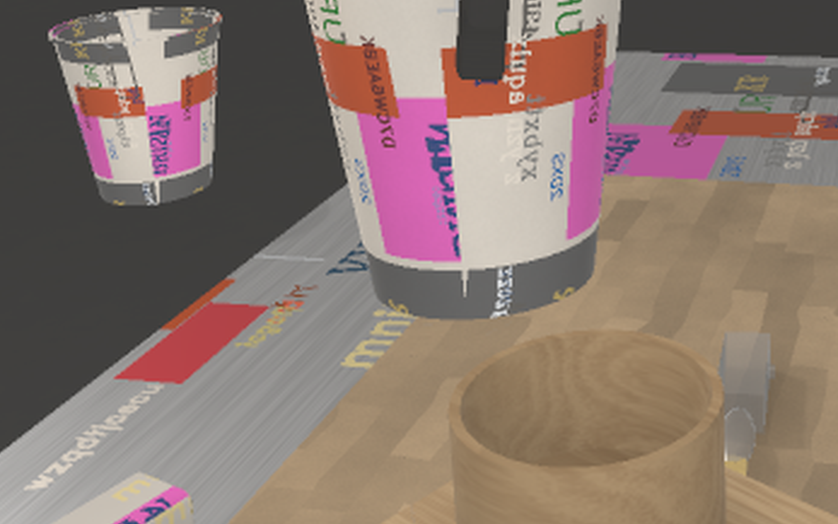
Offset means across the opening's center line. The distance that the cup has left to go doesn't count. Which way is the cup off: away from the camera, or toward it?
away
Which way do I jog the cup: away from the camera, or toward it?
toward
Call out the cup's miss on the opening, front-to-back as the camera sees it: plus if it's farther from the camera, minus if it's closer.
+4.2 mm
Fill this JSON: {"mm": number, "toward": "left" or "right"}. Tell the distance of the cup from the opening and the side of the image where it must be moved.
{"mm": 21.1, "toward": "right"}
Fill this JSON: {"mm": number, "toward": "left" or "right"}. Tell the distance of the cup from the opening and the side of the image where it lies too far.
{"mm": 21.1, "toward": "left"}
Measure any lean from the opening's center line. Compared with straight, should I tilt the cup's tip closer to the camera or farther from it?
Farther from the camera.
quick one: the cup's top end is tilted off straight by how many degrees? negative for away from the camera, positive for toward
-3°
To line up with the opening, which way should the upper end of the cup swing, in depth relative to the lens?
Toward the lens
